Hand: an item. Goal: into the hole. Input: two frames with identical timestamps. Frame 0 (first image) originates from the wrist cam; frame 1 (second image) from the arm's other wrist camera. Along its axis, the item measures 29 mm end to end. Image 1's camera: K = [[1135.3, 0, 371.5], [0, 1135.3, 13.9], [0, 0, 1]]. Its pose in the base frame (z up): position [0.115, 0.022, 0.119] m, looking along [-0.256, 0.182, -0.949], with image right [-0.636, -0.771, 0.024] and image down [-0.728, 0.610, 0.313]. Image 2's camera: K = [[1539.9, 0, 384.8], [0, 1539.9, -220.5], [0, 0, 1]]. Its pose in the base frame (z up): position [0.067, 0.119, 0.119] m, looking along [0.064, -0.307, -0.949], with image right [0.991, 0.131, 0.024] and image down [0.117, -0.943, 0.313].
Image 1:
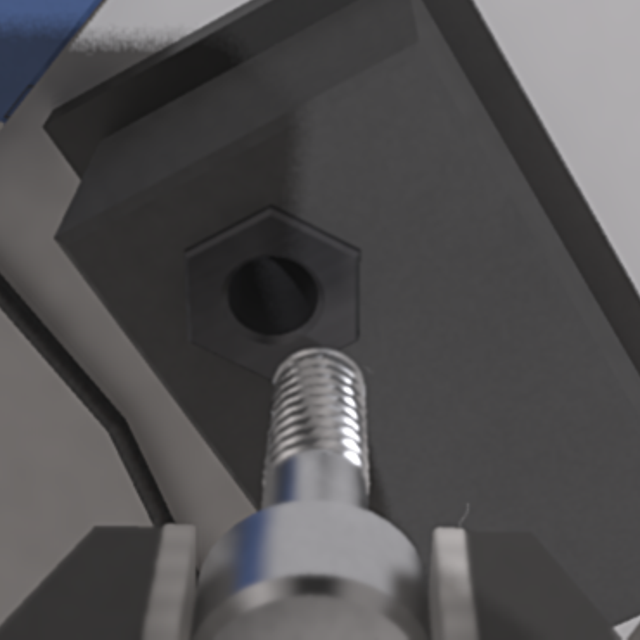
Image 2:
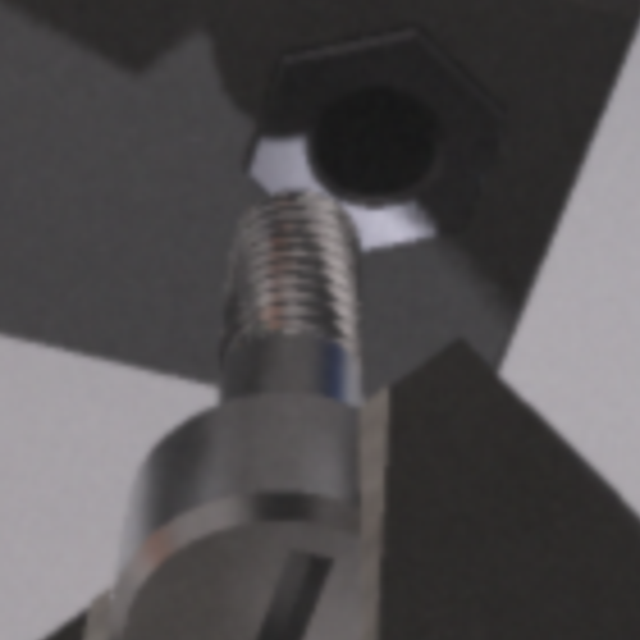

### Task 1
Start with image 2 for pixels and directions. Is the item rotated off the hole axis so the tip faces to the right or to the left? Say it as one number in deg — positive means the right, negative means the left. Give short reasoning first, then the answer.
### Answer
Tip at (296, 240)
20 mm back along its center line: (285, 483)
If it were straight, that would be at (284, 481)
The difference has a component of 1.2 px to the right
At about 20.17 px/mm, that's 1.2 / 20.17 = 0.1 mm
Its rear end leans asin(0.1 / 20) = 0° that way
Answer: 0
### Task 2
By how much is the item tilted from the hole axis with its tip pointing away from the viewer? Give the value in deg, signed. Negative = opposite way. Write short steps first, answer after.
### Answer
If it were straight, the item would be seen about 35° from end-on
It's seen about 35° from end-on
Its rear end leans 35 - 35 = 0°
Answer: 0
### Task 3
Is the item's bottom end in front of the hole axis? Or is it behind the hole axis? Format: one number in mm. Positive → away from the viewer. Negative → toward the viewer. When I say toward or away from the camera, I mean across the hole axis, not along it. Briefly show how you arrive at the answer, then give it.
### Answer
Image 2: tip at (296, 240), hole at (375, 148)
Image 1: tip at (318, 385), hole at (272, 300)
Let g be the gap along the axis, d the offset away from image 2's camera, and s the offset to the right in image 2
s ≈ -5.0 mm
In image 2 it looks 5.4 mm out along the axis: 0.53 g + 0.85 d + 0.04 s = 5.4
In image 1 it looks 6.6 mm out along the axis: 0.54 g - 0.67 d - 0.51 s = 6.6
Solving: g = 8.8 mm, d = 1.1 mm
Answer: 1.1
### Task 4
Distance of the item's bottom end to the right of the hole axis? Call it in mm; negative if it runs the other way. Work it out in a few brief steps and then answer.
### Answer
Tip at (296, 240), hole at (375, 148)
Gap along the axis ≈ 8.9 mm
Pushed straight in, it lands at (300, 162)
Its miss has a component of 74.8 px to the left
Scale that way ≈ 14.85 px/mm
Offset = 74.8 / 14.85 = 5.0 mm
Answer: -5.0
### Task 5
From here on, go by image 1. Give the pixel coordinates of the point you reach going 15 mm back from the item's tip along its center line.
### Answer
(315, 513)
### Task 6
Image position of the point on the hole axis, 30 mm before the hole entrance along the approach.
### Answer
(245, 549)
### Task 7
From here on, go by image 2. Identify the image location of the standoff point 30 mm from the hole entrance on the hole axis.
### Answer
(386, 480)
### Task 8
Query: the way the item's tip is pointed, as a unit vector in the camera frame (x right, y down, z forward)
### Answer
[-0.03, -0.32, 0.95]
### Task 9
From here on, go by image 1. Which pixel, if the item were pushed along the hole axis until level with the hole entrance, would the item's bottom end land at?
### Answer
(320, 325)
